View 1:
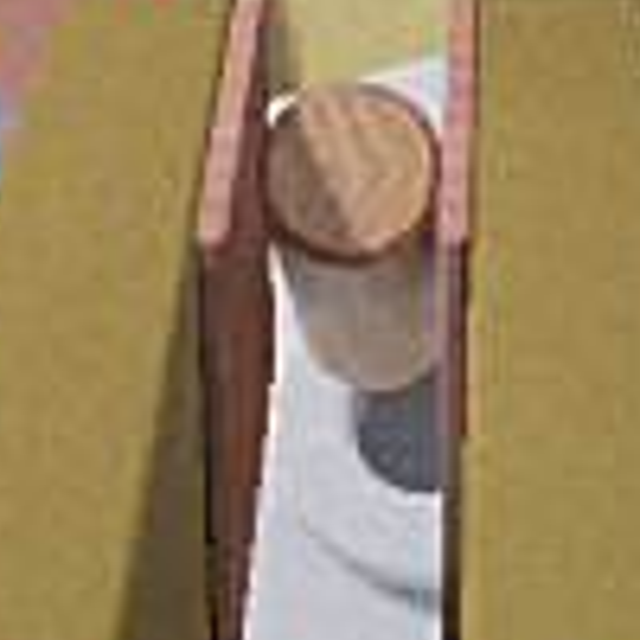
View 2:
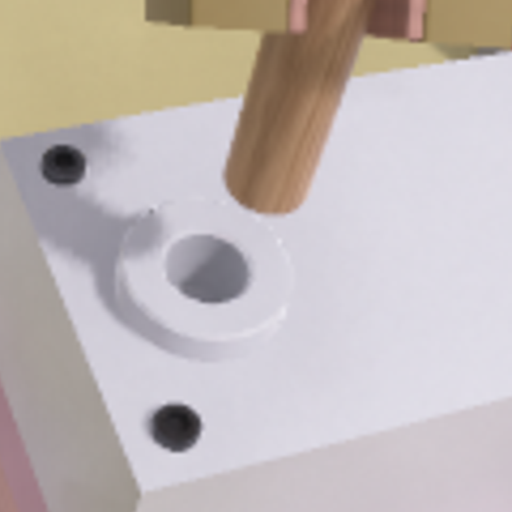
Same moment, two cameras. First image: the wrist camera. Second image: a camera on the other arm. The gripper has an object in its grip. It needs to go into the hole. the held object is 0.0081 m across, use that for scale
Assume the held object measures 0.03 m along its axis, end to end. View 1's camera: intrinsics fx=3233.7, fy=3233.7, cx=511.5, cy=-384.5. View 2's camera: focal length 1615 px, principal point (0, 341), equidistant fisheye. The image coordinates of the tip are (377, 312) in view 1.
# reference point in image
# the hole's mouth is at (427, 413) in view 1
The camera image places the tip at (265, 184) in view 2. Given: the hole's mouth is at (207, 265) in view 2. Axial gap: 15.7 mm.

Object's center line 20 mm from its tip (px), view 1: (360, 225)
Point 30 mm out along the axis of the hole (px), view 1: (412, 305)
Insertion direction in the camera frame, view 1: [0.00, 0.39, 0.92]
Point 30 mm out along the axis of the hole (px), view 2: (270, 54)
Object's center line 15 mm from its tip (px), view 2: (301, 71)
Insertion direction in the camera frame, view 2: [-0.08, 0.56, 0.82]
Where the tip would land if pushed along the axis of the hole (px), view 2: (231, 286)
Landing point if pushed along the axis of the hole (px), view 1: (388, 367)
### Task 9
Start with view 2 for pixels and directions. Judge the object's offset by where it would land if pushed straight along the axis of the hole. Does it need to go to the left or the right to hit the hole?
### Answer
left
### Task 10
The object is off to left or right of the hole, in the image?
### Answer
Right
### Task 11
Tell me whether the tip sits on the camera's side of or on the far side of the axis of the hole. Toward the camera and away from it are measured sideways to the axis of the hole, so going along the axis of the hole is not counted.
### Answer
Camera's side
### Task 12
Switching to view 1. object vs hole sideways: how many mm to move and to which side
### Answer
2.2 mm, right
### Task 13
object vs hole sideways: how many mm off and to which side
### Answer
2.2 mm, left
